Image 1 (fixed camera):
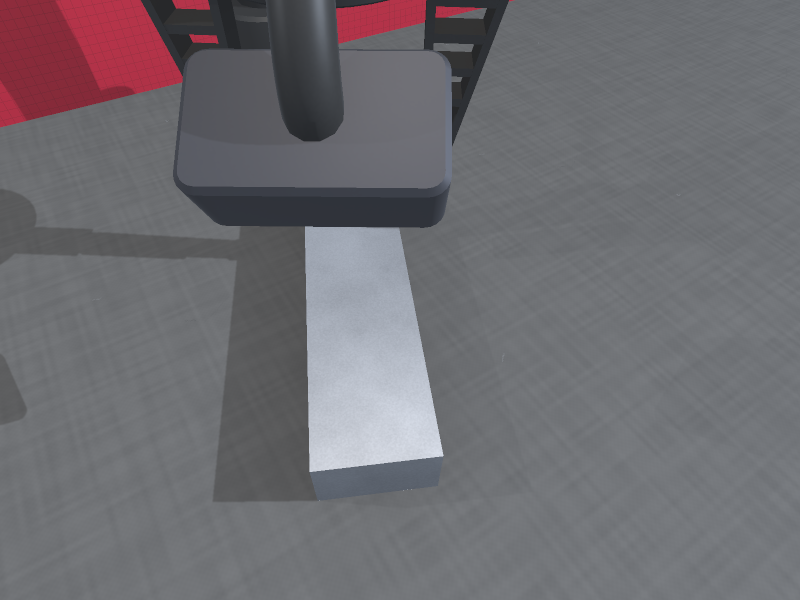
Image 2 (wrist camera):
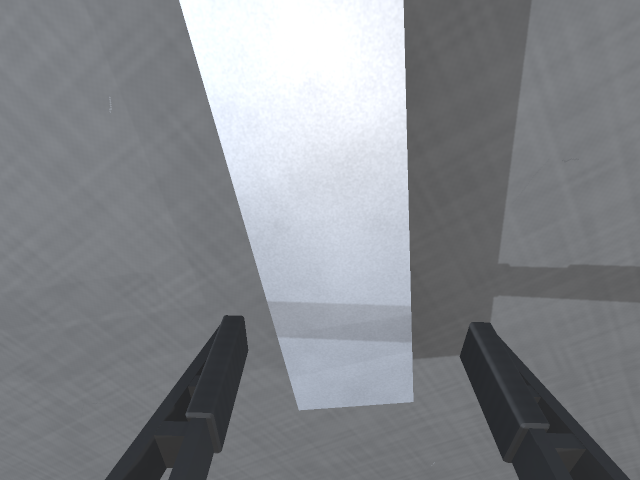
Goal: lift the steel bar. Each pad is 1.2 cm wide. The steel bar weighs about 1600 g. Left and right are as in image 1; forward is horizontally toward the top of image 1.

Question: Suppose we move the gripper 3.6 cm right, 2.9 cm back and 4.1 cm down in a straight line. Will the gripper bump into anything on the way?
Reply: Yes
